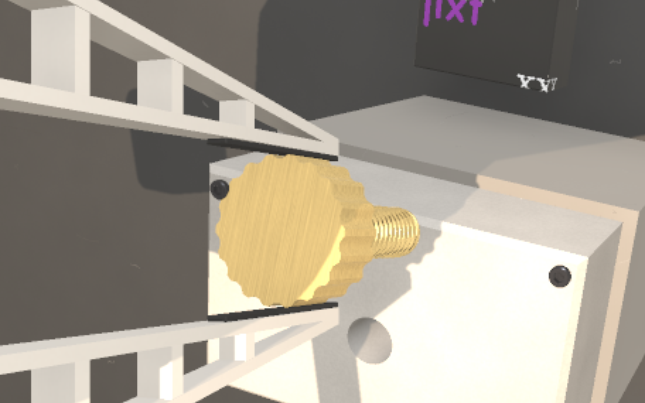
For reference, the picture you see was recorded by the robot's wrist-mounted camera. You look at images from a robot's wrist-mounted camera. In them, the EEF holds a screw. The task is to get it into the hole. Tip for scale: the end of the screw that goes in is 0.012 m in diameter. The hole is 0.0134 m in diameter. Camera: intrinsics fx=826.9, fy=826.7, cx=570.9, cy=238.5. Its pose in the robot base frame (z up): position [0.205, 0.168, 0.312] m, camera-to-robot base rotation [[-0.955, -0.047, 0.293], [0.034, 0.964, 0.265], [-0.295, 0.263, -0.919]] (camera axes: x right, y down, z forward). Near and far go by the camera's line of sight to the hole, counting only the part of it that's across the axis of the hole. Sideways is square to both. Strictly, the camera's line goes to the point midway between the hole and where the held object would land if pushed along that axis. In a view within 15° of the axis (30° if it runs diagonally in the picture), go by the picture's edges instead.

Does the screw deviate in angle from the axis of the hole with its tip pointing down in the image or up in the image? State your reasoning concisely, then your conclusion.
Tip at [398, 232]
30 mm back along its center line: [322, 231]
If it were straight, that would be at [327, 270]
The difference has a component of 34.9 px up in the image
At about 4.96 px/mm, that's 34.9 / 4.96 = 7.0 mm
Its back end leans asin(7.0 / 30) = 13° that way, so its tip points down in the image
Final answer: Down

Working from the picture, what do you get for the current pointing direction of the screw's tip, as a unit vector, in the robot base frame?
[-0.02, 0.26, -0.96]

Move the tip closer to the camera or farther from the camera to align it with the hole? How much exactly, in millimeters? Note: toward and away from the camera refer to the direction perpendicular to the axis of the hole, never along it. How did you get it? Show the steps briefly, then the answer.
Tip at [398, 232], hole at [369, 341]
Gap along the axis ≈ 9.6 mm
Pushed straight in, it lands at [417, 222]
Its miss has a component of 105.1 px closer to the camera
Scale that way ≈ 3.28 px/mm
Offset = 105.1 / 3.28 = 32.0 mm
Final answer: Farther, 32.0 mm

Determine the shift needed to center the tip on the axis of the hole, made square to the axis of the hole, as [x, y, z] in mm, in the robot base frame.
[17.2, 33.1, 0.0]

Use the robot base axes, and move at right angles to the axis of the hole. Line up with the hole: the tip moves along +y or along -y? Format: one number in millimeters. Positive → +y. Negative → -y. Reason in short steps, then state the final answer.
Move down in the image ≈ 19.0 mm, along [-0.53, 0.85, 0.00]
Move farther from the camera ≈ 32.1 mm, along [0.85, 0.53, 0.00]
y: 19.0 × 0.85 + 32.1 × 0.53 = 33.2 mm
Final answer: +33.2

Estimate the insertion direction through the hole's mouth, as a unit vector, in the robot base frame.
[0.00, 0.00, -1.00]
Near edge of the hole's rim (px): [387, 330]
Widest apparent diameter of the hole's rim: 50 px
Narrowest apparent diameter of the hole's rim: 41 px
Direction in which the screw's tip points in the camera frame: [0.32, 0.00, 0.95]
